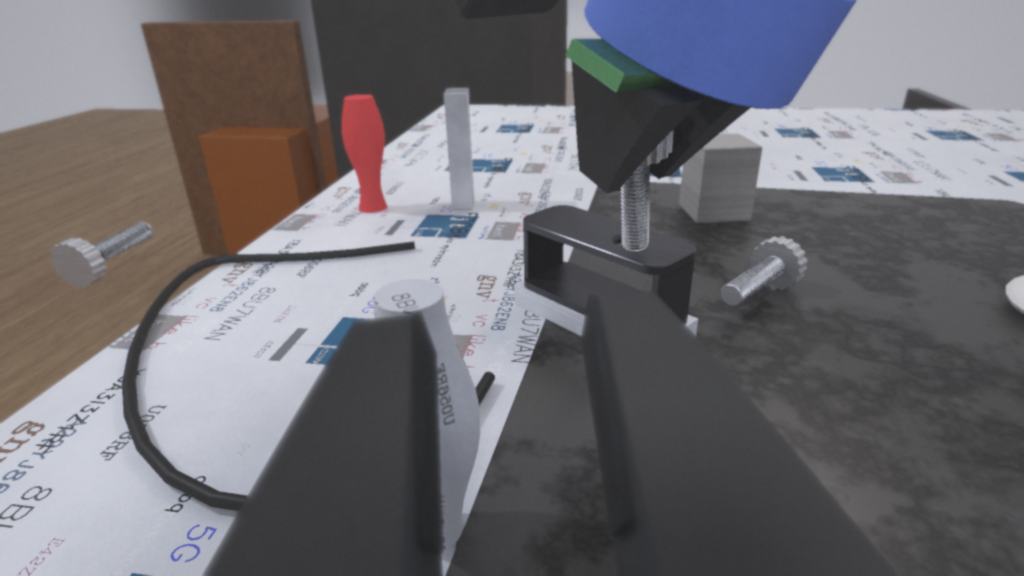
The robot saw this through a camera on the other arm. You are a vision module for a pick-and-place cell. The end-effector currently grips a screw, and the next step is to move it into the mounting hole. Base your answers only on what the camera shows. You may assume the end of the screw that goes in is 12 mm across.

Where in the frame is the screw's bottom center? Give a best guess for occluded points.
[635, 244]
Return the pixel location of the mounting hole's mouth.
[627, 240]
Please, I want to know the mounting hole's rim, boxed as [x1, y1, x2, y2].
[614, 235, 640, 245]
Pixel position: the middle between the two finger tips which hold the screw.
[626, 174]
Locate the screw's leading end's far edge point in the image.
[635, 236]
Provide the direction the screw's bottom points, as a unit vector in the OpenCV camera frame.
[0.13, 0.74, 0.66]
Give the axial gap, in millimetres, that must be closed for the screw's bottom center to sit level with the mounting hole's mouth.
3.9 mm
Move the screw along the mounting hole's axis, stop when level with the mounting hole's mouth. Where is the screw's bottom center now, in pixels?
[634, 252]
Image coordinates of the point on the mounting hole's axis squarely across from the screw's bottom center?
[627, 232]
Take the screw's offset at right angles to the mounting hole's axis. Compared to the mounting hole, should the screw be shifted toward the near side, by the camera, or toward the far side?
Toward the far side, 13.2 mm.
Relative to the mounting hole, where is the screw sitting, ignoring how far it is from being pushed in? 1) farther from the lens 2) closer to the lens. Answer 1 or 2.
2
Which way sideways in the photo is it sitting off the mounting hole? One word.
right
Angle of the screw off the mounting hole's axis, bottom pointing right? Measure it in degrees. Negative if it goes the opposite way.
3
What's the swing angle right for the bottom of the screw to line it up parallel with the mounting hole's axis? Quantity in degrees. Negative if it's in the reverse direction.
-3
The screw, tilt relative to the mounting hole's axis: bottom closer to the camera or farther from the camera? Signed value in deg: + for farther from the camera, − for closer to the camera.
16
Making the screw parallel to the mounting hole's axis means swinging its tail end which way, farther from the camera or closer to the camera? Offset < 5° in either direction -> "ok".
farther
